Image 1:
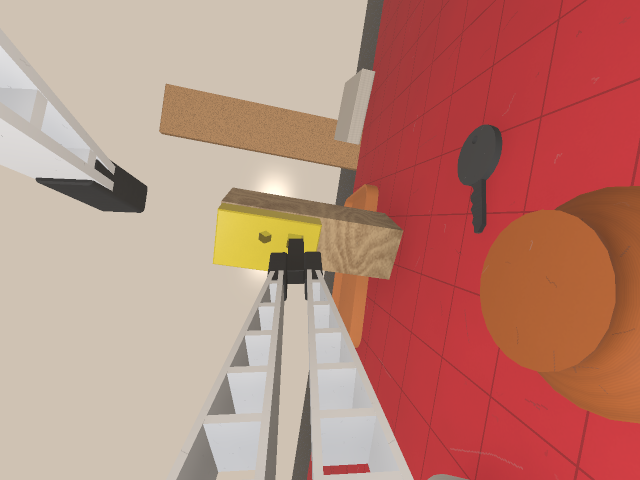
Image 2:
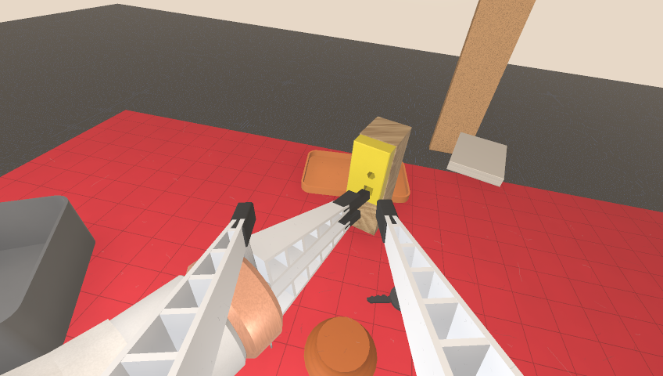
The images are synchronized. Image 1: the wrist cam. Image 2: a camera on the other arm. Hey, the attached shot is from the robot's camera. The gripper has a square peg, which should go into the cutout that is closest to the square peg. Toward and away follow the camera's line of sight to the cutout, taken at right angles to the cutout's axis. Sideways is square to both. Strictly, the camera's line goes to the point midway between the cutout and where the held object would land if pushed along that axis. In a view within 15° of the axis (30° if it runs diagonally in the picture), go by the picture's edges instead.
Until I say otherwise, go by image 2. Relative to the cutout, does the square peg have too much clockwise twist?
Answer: No.
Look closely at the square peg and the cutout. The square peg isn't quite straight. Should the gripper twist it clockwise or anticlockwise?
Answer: clockwise
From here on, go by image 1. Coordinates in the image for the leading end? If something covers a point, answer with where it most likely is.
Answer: [296, 244]
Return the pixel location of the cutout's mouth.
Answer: [294, 241]
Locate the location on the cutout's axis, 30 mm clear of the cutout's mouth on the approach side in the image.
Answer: [295, 260]
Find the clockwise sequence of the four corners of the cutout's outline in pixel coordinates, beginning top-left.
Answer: [288, 233], [303, 235], [301, 249], [285, 247]
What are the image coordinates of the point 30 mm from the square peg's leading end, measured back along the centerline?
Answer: [295, 273]
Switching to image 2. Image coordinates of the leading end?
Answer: [366, 193]
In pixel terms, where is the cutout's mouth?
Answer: [368, 190]
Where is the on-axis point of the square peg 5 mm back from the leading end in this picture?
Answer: [363, 196]
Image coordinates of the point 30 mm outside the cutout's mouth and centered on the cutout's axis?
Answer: [355, 207]
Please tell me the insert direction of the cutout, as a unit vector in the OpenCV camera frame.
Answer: [0.47, -0.53, 0.71]
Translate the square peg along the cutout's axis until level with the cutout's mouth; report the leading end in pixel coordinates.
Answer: [367, 191]
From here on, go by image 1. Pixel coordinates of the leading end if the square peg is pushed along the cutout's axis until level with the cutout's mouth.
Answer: [296, 241]
